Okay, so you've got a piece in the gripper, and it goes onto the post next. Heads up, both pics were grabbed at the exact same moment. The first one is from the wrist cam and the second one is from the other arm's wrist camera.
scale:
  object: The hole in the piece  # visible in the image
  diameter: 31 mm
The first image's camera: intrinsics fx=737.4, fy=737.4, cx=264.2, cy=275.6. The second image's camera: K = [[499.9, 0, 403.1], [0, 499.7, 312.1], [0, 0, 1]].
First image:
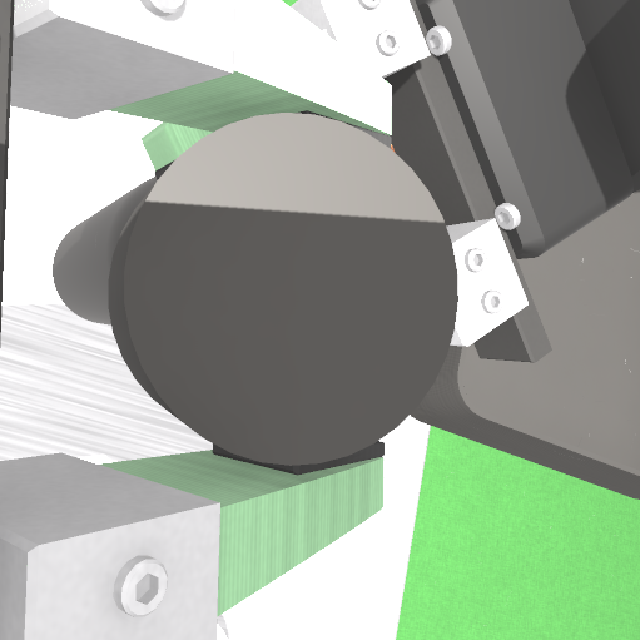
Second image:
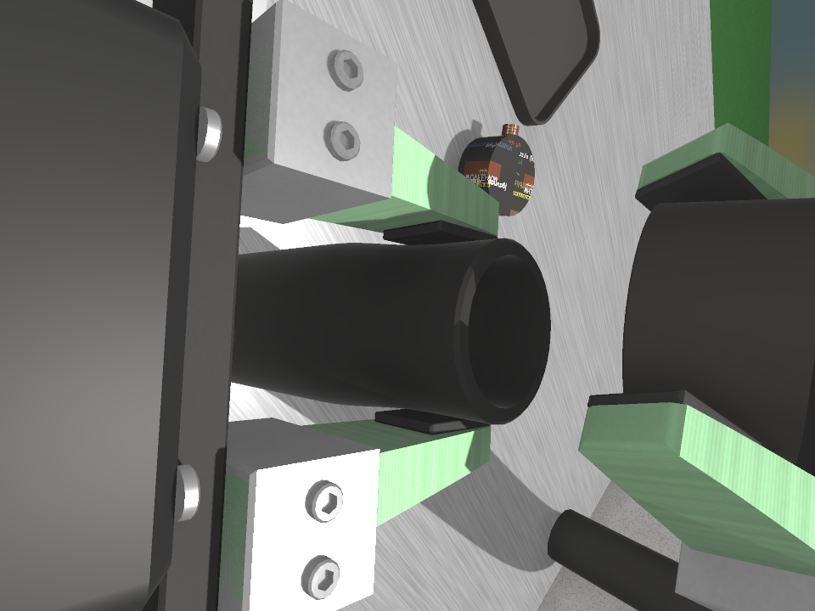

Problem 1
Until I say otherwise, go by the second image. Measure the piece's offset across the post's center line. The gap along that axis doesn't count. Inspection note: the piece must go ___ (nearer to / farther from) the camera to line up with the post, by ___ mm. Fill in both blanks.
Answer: Nearer to, 12 mm
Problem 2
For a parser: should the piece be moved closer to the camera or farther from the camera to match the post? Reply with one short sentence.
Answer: It should be moved closer to the camera.
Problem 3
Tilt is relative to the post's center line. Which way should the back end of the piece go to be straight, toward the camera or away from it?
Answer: Toward the camera, by 5°.
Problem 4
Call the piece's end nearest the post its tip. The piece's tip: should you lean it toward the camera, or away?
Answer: away
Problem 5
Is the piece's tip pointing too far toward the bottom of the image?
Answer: No
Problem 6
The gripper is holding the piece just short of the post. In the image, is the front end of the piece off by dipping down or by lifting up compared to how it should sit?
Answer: up
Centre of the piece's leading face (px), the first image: (251, 293)
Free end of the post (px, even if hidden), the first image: (269, 237)
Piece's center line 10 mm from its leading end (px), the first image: (275, 290)
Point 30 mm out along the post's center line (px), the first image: (373, 215)
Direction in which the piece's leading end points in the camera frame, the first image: [-0.28, 0.06, 0.96]
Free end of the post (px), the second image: (511, 331)
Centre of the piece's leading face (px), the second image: (652, 317)
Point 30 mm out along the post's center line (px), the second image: (739, 342)
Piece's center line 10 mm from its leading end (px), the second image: (729, 324)
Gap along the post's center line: 17 mm
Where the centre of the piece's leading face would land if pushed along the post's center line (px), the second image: (547, 314)
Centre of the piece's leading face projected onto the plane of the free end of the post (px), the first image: (207, 294)
